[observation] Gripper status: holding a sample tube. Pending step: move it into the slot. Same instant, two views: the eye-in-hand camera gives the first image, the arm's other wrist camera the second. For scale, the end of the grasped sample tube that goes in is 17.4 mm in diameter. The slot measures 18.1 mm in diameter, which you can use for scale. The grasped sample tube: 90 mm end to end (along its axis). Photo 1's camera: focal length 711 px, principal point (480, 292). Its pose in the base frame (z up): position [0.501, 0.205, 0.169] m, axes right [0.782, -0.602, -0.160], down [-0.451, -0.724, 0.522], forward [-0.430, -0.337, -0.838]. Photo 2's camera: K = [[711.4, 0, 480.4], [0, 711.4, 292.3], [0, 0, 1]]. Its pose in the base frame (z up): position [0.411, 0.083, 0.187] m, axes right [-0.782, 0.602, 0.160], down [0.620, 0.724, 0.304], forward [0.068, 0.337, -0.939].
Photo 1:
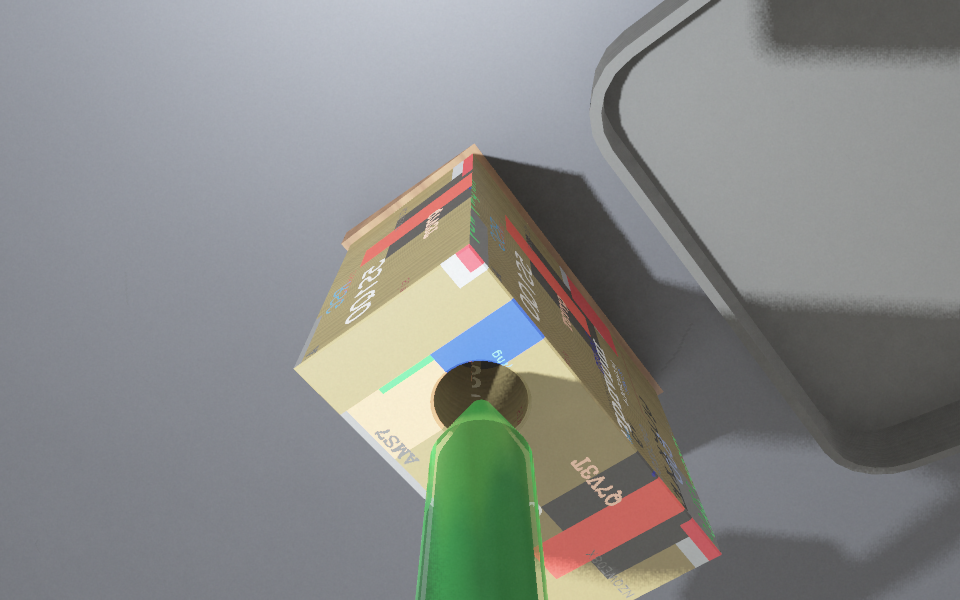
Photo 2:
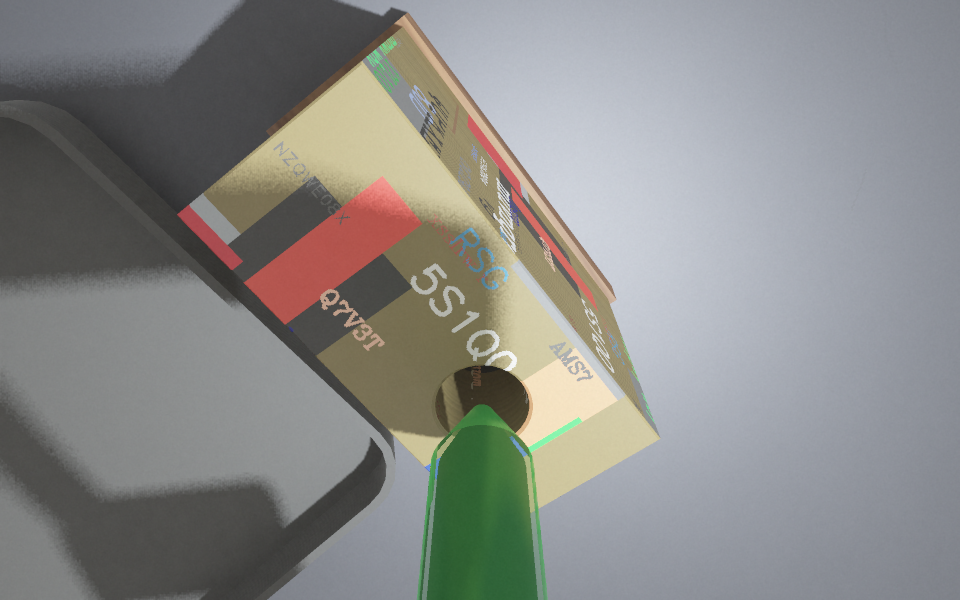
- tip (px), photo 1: (481, 409)
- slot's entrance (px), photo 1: (481, 403)
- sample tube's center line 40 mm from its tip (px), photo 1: (481, 576)
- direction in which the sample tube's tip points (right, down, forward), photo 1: [0.00, -0.42, 0.91]
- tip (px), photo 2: (482, 414)
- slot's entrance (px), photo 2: (482, 407)
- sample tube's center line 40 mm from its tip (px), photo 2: (482, 582)
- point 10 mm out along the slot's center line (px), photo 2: (482, 439)
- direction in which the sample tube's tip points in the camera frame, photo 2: [0.00, -0.42, 0.91]
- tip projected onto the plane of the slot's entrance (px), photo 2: (482, 407)
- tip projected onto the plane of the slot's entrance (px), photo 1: (481, 403)
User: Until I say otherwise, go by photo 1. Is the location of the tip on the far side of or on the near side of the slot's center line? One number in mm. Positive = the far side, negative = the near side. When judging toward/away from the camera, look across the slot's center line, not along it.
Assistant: 0.0
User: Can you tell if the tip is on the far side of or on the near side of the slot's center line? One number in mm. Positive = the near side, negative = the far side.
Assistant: 0.0
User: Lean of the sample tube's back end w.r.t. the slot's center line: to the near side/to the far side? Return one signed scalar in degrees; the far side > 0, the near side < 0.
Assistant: 0
